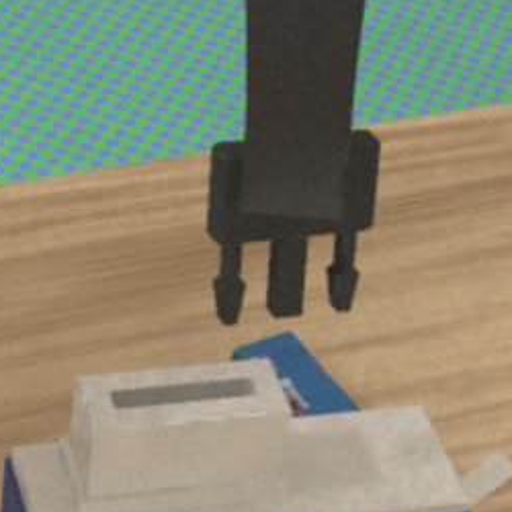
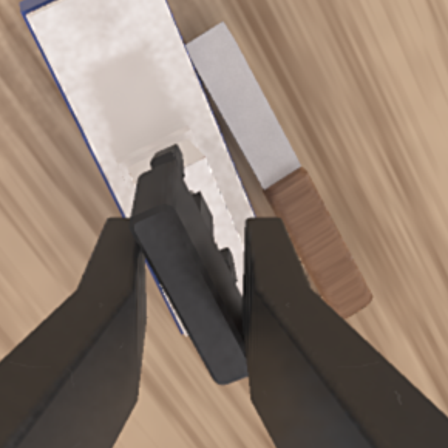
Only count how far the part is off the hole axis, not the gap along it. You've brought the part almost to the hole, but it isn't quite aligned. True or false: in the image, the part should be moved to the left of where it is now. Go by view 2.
False
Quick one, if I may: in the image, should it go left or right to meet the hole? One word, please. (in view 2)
right
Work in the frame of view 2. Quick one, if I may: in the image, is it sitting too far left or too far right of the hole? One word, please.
left
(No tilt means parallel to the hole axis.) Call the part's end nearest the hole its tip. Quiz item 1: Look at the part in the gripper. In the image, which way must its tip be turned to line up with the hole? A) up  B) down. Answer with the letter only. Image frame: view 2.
B
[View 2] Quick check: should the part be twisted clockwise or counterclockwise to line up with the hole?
clockwise
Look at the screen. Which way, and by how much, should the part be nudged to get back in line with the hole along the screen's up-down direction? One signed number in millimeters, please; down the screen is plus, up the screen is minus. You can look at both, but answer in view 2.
+20.5 mm
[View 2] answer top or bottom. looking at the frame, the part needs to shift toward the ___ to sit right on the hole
bottom
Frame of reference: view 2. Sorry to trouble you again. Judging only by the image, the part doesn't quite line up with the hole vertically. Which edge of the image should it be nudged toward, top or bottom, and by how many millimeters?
Bottom, 20.5 mm
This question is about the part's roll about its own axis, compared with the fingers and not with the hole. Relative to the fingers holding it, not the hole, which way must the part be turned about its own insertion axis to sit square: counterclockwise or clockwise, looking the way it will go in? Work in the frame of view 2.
Clockwise
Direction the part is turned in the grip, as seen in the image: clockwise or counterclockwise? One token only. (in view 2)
counterclockwise
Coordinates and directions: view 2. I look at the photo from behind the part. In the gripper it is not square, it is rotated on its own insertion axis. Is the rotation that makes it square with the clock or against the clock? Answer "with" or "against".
with
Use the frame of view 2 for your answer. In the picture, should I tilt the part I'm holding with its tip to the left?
Yes
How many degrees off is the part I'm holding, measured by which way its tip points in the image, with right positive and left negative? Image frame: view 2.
12.7°
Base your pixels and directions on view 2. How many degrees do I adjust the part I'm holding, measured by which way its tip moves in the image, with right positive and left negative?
-12.7°
